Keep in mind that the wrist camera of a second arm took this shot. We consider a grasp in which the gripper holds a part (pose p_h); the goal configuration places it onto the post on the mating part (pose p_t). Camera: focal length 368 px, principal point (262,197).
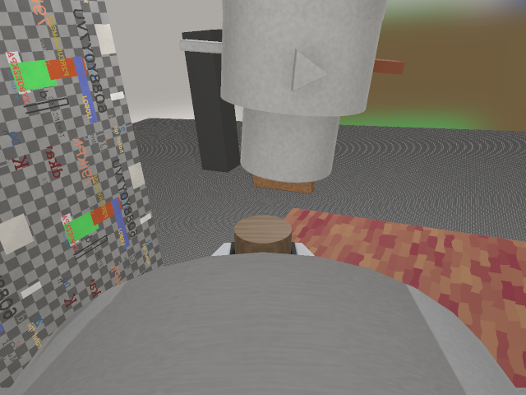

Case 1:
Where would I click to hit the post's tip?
(263,228)
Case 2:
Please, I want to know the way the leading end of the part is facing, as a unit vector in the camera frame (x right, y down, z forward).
[-0.07, 0.91, 0.41]
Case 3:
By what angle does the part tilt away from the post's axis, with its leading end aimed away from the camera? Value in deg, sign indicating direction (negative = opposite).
0.5
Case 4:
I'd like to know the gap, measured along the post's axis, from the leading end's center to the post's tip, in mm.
20.1 mm
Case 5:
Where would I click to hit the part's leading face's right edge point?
(330,169)
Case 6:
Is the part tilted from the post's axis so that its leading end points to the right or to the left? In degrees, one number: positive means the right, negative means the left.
-4.2
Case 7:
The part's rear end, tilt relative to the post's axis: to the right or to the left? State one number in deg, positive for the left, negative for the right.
-4.2
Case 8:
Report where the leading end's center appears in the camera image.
(285,165)
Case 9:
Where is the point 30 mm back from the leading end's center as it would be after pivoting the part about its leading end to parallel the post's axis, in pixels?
(289,27)
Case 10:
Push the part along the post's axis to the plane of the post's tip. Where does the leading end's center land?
(283,239)
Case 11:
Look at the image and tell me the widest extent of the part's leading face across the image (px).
91 px
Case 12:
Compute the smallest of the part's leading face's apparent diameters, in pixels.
30 px
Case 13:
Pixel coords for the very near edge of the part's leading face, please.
(286,183)
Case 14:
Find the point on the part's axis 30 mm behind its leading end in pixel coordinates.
(300,27)
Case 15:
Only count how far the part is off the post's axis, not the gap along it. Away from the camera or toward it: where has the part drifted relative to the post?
Toward it
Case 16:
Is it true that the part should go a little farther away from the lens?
Yes
